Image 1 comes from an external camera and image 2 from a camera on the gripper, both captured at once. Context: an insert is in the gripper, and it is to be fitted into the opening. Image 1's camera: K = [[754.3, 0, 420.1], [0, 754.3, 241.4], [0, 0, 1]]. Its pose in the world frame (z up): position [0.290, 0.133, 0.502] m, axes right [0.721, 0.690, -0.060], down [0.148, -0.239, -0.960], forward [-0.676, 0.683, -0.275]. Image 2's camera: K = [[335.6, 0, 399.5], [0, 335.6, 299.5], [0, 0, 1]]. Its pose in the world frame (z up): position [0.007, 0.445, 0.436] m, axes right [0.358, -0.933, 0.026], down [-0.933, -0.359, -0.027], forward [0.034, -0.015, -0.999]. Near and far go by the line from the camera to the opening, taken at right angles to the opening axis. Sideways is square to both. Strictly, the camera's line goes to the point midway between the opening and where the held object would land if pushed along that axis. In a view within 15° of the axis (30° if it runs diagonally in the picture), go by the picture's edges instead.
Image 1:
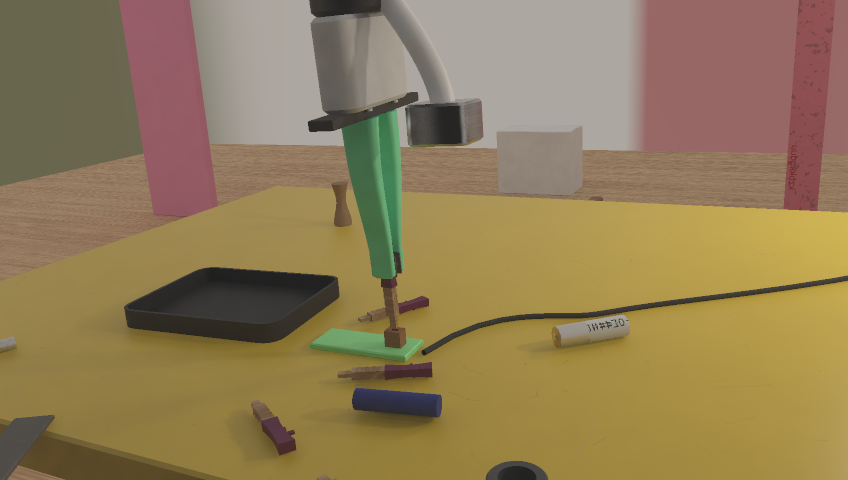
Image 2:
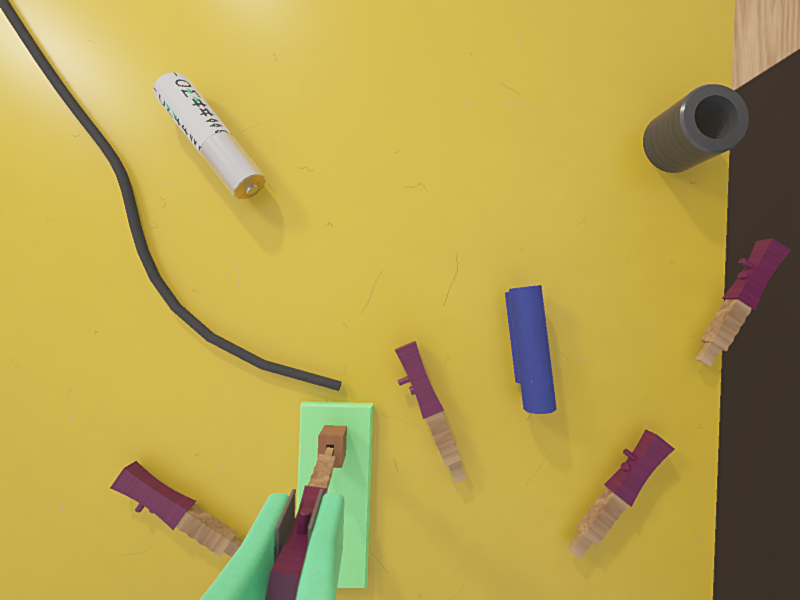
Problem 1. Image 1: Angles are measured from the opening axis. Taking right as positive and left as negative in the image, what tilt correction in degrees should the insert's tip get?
-3°
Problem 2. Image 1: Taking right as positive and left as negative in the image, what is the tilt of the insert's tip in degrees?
3°
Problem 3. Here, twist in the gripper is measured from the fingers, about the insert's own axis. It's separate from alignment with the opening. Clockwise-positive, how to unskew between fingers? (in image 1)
-9°
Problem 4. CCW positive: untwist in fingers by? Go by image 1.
+9°
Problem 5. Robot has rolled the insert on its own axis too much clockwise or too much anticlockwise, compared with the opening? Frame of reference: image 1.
clockwise
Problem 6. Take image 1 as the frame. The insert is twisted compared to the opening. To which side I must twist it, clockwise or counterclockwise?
Counterclockwise
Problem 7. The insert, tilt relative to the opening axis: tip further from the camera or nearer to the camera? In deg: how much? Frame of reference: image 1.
Further, 1 deg
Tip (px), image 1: [394, 327]
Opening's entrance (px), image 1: [394, 329]
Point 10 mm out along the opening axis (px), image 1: [393, 315]
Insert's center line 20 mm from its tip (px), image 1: [390, 298]
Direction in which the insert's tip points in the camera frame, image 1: [0.10, 0.95, 0.29]
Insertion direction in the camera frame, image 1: [0.06, 0.96, 0.27]
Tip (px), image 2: [329, 454]
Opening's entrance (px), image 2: [330, 451]
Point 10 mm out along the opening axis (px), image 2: [324, 464]
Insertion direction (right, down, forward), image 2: [-0.03, 0.03, 1.00]
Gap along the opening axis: 1.7 mm
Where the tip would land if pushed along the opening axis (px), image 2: [330, 452]
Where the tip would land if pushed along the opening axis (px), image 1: [394, 329]
